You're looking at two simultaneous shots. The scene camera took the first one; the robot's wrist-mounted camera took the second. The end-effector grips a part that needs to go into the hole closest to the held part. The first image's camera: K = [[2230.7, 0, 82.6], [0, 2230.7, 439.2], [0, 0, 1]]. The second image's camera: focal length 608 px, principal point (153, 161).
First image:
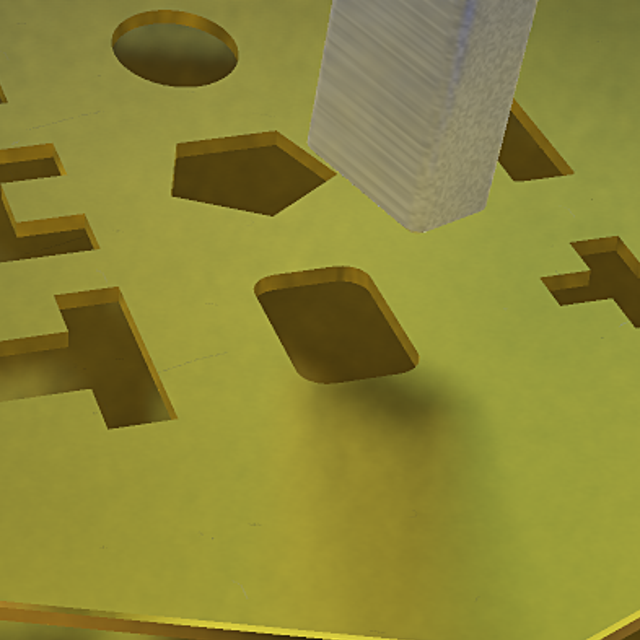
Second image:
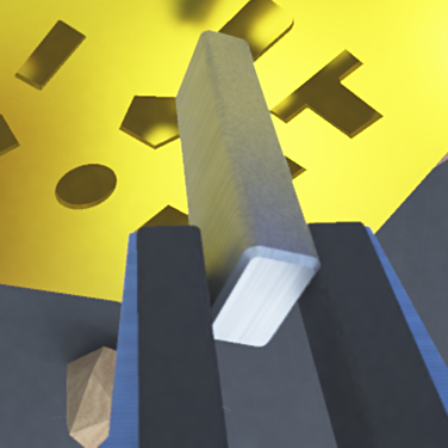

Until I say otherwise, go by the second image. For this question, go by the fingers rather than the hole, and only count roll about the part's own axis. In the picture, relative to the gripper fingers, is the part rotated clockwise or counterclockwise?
It's rotated clockwise.
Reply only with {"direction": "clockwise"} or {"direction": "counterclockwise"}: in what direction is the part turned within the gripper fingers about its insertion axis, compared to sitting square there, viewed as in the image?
{"direction": "clockwise"}
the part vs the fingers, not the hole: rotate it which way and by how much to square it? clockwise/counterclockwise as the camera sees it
counterclockwise, 18°
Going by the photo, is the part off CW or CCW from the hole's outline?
It's off 21° CCW.
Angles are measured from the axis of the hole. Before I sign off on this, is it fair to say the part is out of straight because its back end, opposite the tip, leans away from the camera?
No
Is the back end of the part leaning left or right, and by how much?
Right, 3°
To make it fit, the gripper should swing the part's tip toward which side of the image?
Right
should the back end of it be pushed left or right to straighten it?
left
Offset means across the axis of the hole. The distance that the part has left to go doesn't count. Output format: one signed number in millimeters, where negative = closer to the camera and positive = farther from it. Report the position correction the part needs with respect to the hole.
2.5
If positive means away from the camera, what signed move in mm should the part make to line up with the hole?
+2.5 mm
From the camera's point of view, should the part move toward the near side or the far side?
Toward the far side.
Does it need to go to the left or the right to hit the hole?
right
